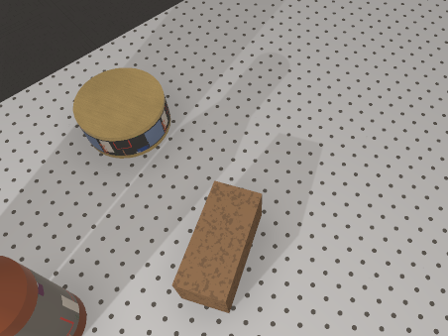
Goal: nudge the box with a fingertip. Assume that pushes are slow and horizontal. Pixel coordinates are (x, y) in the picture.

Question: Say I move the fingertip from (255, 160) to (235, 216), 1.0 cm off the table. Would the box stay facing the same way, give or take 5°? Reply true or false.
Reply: true
